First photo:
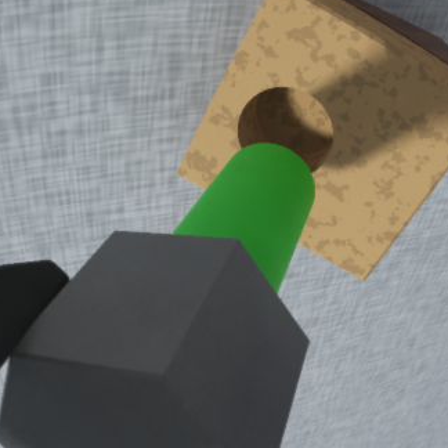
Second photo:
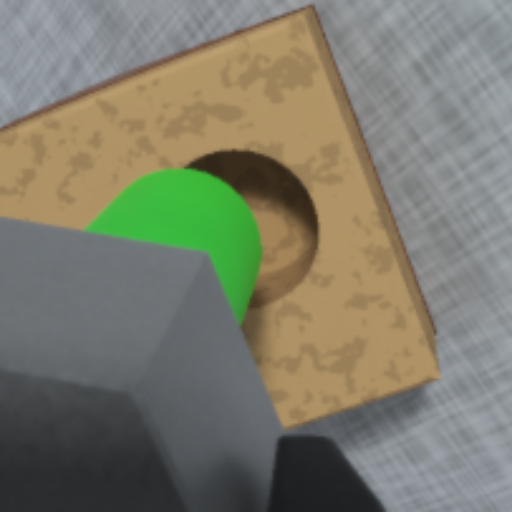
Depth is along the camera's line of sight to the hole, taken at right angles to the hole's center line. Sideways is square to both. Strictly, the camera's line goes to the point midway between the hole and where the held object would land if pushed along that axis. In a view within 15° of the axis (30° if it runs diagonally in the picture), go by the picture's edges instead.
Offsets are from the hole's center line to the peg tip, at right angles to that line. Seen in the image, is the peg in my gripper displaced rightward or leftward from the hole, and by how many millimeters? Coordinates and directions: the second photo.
Leftward, 6 mm
